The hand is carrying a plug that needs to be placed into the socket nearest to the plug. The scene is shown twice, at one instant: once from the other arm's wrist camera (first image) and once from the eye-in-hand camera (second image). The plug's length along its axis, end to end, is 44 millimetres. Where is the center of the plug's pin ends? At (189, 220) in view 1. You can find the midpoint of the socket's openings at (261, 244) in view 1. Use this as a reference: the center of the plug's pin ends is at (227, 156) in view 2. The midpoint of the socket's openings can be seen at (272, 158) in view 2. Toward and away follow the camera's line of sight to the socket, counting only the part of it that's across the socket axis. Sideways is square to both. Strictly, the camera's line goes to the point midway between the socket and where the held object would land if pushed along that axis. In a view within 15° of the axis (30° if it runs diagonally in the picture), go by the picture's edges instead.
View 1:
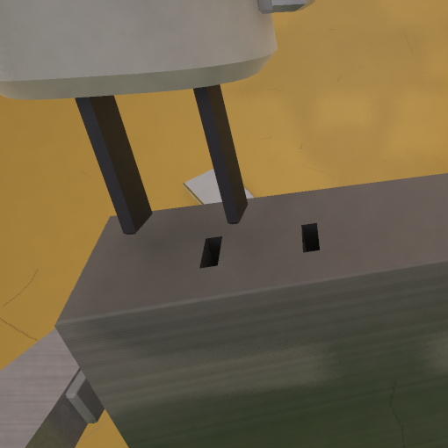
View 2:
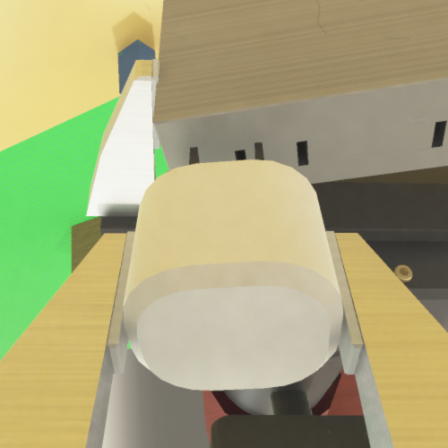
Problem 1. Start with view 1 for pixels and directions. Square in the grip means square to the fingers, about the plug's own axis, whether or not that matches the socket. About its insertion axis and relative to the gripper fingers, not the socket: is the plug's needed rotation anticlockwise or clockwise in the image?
clockwise
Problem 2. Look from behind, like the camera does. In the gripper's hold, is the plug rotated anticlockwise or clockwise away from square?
It's rotated anticlockwise by 5 degrees.
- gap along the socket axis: 2 mm
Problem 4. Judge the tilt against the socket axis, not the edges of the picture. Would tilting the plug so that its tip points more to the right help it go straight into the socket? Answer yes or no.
yes
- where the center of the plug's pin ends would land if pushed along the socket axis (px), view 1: (195, 236)
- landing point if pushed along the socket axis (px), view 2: (226, 148)
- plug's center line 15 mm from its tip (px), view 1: (156, 107)
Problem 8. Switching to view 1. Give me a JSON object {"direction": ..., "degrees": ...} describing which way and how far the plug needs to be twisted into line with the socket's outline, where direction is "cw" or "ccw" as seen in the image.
{"direction": "ccw", "degrees": 5}
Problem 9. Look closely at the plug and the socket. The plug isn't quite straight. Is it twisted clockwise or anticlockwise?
clockwise
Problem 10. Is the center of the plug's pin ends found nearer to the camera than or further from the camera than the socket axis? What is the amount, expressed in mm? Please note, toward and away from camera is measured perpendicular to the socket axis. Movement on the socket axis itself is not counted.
6 mm further
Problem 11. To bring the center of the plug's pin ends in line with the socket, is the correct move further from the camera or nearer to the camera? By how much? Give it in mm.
6 mm nearer
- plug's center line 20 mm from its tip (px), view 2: (229, 224)
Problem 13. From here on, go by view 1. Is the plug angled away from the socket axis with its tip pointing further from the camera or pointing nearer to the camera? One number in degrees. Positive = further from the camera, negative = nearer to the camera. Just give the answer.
-8
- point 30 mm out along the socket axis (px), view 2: (289, 280)
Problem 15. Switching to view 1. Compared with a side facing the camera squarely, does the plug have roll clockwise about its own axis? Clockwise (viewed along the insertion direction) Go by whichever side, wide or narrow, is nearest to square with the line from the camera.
yes
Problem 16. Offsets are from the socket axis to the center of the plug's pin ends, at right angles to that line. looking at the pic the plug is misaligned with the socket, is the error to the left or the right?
to the left
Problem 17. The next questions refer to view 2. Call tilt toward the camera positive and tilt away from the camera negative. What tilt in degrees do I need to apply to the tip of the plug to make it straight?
+8°
